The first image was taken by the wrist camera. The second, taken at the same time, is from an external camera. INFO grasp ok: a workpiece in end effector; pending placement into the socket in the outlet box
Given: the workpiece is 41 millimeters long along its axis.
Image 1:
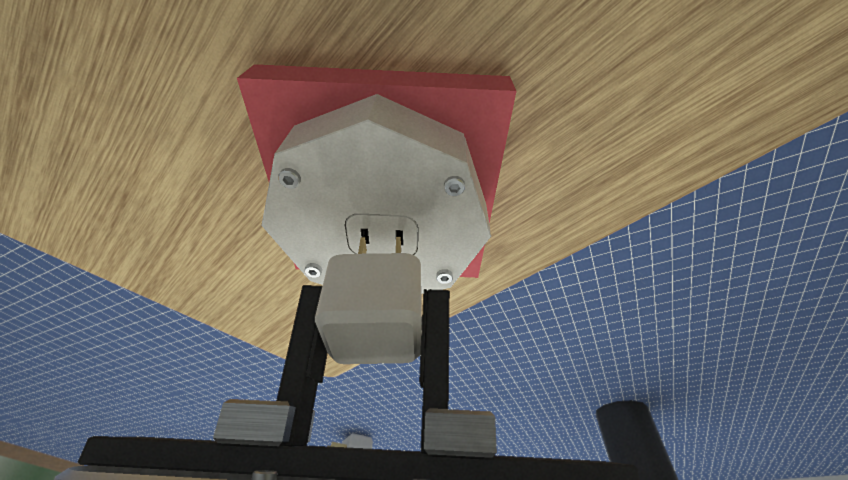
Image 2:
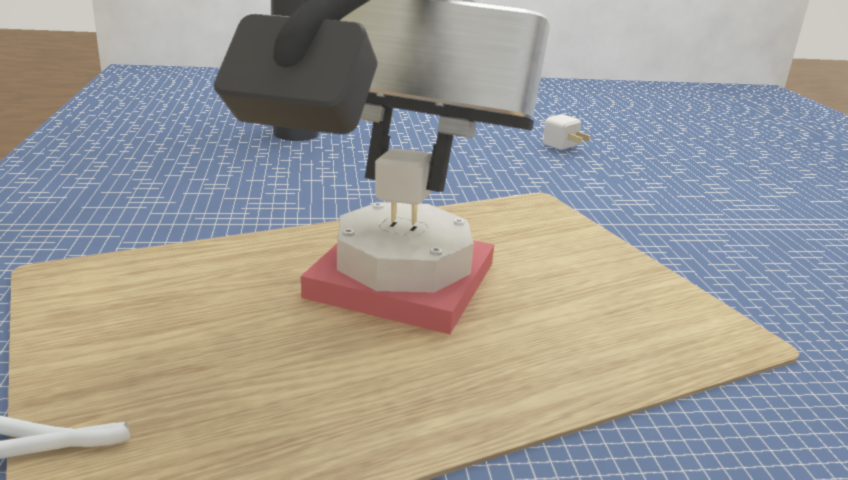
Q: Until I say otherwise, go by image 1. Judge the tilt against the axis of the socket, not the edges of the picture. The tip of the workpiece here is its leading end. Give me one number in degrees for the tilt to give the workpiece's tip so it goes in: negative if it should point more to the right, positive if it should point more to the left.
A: -3°
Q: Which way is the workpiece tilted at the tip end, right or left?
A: Left
